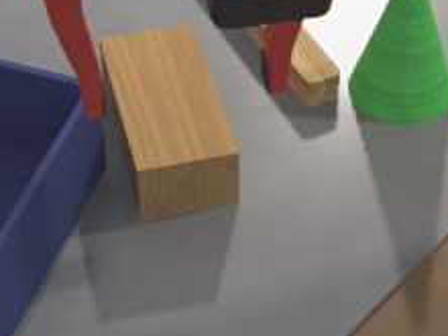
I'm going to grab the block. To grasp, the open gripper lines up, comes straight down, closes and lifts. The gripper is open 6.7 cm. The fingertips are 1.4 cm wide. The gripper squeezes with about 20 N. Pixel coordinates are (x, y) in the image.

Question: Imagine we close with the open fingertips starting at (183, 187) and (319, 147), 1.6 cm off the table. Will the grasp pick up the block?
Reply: No
